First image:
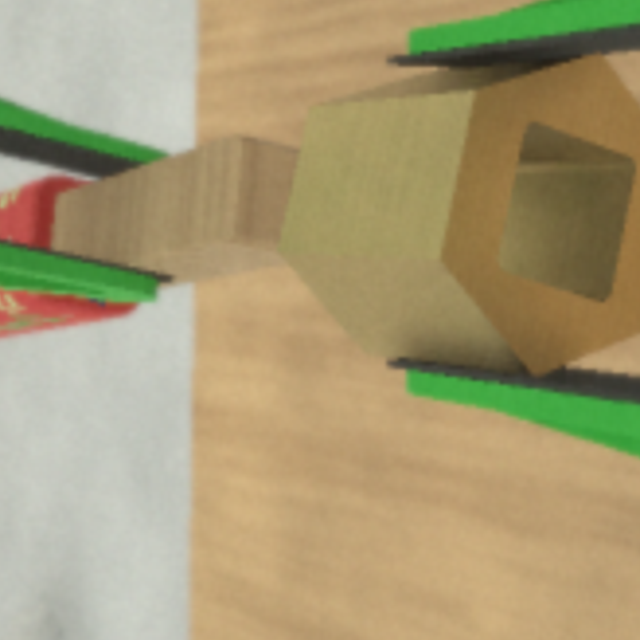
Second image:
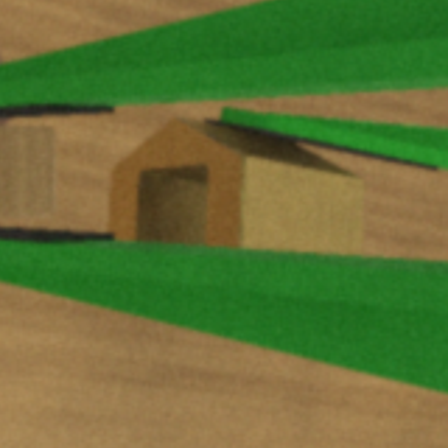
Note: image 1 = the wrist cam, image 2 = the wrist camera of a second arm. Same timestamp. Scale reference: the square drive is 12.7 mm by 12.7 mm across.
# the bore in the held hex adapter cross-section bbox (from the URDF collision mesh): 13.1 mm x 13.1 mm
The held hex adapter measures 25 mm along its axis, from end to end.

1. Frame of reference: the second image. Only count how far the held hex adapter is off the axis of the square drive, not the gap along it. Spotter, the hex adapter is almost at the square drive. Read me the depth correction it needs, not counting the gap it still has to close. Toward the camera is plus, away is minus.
-2 mm

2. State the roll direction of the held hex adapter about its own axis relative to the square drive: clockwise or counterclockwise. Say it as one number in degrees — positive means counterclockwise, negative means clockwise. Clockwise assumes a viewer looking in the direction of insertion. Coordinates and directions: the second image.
-4

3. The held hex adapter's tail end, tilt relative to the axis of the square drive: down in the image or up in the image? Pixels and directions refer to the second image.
Down

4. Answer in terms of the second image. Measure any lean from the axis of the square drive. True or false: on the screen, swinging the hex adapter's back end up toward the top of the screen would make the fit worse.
False
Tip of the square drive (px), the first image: x=278, y=195
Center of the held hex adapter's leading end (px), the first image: x=393, y=211
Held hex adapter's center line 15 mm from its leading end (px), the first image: x=492, y=212
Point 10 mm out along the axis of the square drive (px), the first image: x=329, y=182
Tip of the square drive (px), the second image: x=28, y=171
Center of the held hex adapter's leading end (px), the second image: x=170, y=209
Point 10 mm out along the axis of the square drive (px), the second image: x=82, y=171
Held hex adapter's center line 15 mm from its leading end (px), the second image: x=242, y=222
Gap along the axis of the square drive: 25 mm
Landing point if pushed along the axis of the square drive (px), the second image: x=39, y=212
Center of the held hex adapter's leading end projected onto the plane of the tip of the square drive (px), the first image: x=258, y=241
